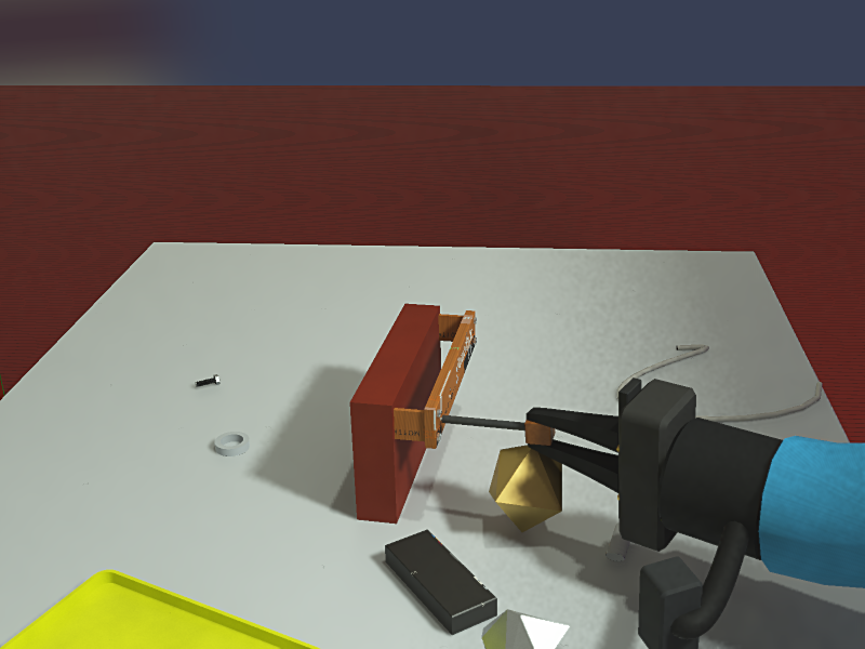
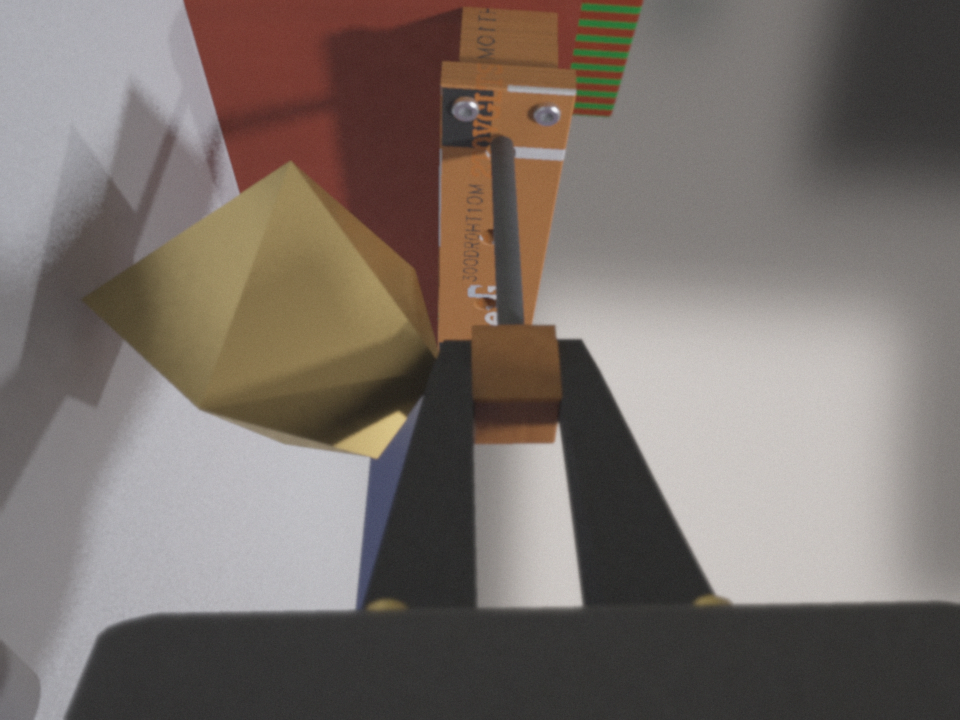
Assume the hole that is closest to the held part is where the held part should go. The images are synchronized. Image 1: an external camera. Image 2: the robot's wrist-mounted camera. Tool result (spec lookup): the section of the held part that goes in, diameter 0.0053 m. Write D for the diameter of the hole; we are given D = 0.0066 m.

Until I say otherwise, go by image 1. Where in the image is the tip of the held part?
(442, 418)
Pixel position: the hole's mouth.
(441, 415)
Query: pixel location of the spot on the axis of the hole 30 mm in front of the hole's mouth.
(486, 419)
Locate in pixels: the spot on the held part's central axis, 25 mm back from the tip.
(479, 422)
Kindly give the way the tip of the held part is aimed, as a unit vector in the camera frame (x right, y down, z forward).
[-0.95, -0.06, 0.30]
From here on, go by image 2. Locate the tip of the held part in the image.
(501, 145)
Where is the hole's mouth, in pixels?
(500, 152)
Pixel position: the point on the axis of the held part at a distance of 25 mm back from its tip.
(505, 225)
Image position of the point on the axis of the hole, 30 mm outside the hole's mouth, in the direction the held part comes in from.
(497, 258)
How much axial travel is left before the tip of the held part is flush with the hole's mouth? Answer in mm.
1.5 mm
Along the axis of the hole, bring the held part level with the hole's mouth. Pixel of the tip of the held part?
(502, 140)
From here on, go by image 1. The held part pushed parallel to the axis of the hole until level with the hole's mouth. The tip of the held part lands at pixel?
(440, 418)
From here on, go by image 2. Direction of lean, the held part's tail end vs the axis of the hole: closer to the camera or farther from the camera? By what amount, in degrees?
6 degrees closer
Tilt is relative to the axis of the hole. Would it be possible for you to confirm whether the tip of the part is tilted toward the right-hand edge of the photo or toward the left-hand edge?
It is tilted toward the left-hand edge.
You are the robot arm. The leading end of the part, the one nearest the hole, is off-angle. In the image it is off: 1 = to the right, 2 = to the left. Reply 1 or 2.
2
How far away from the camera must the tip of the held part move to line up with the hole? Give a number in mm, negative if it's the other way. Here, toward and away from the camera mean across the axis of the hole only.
3.9
